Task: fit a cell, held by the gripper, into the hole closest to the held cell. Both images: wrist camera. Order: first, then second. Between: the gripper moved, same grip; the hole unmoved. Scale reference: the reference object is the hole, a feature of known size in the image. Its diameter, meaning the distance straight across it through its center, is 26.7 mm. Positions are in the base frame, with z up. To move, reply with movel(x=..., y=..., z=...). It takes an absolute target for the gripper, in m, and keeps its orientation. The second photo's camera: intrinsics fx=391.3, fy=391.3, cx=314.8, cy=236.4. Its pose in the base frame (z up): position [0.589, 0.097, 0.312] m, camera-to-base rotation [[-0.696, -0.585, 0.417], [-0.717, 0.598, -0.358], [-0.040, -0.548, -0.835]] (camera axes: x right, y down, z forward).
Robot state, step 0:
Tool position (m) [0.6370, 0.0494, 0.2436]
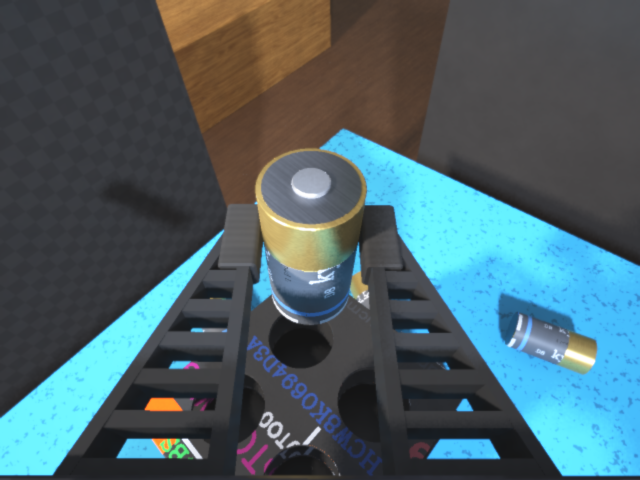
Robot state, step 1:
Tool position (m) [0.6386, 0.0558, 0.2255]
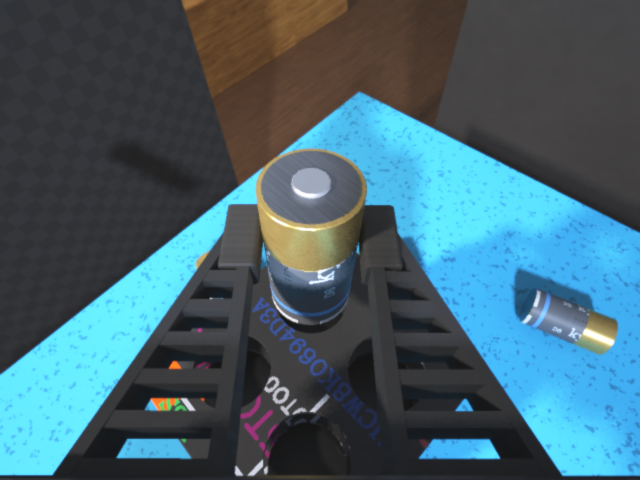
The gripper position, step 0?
[0.6370, 0.0494, 0.2436]
